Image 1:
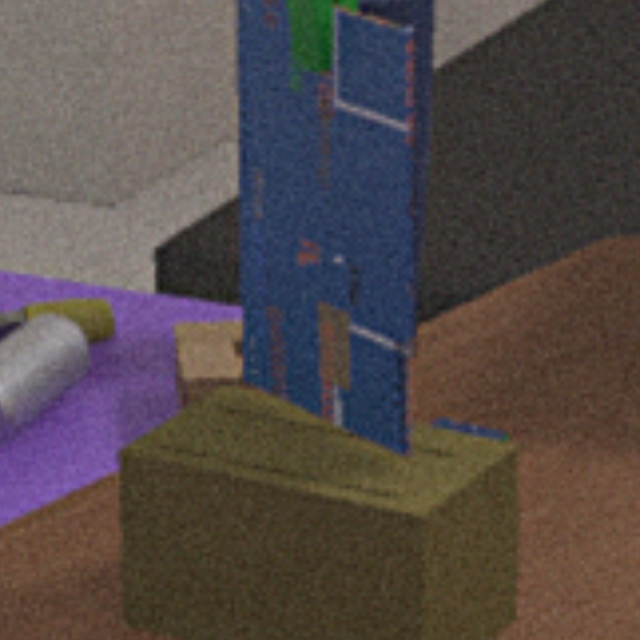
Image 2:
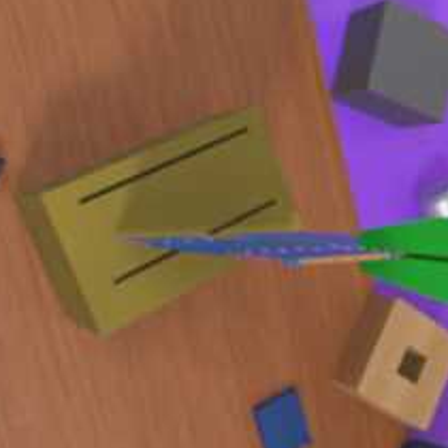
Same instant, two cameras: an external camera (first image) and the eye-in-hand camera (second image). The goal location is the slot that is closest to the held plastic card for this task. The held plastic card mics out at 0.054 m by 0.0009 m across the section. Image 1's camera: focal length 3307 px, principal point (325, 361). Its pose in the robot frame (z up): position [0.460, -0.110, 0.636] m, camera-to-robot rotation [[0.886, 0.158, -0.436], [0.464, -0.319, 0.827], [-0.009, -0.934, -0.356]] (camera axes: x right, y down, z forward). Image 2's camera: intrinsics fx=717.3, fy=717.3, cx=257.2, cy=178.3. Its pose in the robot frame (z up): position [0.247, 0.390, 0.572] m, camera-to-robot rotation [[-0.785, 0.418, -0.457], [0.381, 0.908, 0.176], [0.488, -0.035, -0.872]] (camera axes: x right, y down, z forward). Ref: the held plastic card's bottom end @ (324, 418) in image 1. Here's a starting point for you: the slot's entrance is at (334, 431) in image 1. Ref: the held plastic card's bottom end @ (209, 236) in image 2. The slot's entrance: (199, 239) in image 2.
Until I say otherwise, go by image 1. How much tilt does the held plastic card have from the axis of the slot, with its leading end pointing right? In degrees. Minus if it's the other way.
0
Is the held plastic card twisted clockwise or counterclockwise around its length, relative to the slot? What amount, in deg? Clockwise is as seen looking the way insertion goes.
clockwise, 22 deg
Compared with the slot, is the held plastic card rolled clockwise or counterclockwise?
clockwise
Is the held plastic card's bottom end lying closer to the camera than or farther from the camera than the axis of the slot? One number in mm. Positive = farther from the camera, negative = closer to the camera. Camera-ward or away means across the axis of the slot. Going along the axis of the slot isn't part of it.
1.1
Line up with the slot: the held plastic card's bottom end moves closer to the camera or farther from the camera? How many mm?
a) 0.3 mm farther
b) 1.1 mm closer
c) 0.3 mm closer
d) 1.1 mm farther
b
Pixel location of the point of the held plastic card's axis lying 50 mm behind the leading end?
(322, 181)
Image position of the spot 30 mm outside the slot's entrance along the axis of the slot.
(333, 291)
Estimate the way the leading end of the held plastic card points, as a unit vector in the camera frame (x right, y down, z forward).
[0.01, 0.93, 0.36]
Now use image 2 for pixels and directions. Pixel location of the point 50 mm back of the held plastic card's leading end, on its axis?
(307, 244)
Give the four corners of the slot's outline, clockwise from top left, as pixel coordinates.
(115, 278), (272, 199), (274, 204), (117, 283)
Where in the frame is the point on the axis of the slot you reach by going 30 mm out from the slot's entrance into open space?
(250, 243)
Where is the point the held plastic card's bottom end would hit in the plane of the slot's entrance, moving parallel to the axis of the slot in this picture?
(206, 236)
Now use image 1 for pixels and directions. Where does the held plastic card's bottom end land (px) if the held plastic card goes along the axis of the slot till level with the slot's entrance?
(324, 429)
